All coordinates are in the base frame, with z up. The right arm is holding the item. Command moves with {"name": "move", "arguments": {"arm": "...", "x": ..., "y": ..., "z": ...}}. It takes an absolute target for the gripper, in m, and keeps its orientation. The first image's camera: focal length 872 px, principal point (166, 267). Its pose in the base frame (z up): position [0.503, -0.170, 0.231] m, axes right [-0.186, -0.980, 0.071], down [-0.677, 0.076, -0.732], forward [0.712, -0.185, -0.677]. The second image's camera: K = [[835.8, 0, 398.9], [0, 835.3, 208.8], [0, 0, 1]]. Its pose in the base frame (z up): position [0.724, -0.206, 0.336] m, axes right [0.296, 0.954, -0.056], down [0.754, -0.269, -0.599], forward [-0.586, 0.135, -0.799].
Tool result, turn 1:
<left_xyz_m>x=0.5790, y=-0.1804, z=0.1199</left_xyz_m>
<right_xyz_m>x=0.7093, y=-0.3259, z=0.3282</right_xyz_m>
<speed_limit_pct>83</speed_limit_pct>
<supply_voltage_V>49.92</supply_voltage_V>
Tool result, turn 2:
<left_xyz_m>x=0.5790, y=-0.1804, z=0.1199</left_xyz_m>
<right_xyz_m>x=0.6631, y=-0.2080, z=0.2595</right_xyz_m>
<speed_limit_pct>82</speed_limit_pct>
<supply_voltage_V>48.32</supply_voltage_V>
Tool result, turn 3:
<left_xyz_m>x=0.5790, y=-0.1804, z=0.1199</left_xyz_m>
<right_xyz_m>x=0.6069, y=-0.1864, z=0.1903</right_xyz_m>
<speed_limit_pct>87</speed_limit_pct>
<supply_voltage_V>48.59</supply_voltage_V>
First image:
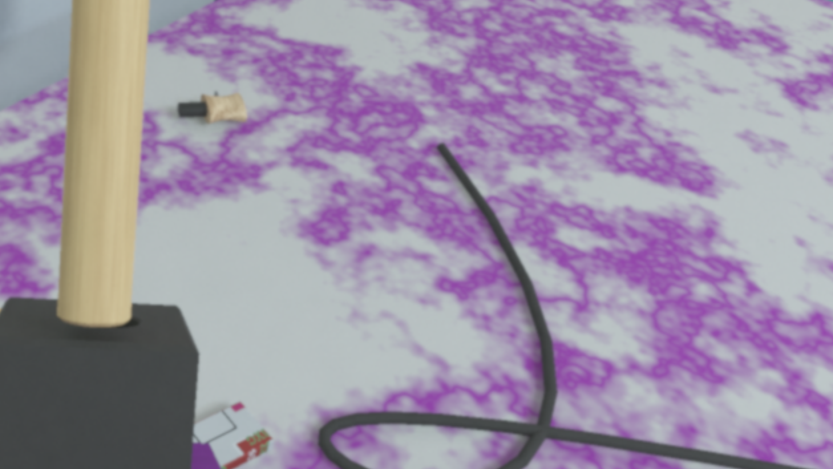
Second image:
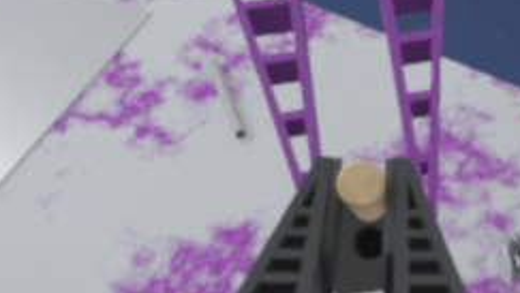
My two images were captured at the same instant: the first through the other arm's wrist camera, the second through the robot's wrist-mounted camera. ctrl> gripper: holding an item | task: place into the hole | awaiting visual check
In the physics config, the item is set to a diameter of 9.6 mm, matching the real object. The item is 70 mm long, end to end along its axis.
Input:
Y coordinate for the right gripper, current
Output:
-0.1864 m
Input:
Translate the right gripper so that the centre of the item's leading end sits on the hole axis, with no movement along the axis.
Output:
{"name": "move", "arguments": {"arm": "right", "x": 0.6155, "y": -0.1894, "z": 0.1842}}
